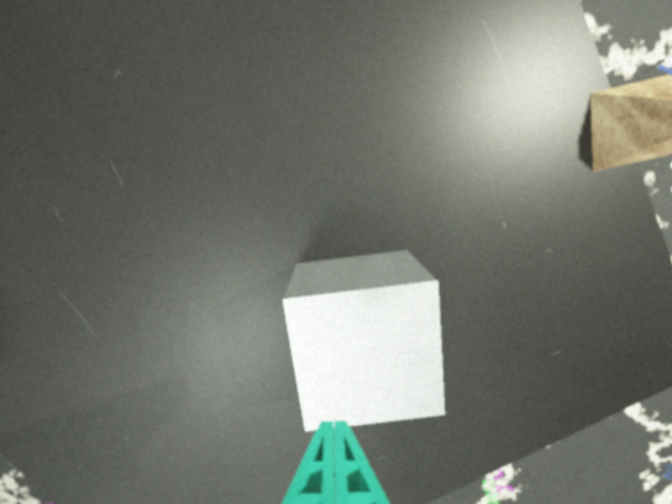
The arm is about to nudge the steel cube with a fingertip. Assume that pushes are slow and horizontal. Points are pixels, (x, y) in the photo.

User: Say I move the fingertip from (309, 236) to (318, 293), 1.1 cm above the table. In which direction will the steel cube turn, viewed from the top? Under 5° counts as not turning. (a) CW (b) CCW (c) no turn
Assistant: b

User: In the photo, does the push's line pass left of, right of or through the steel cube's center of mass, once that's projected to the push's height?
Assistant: Left of it

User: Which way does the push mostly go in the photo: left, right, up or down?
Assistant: down
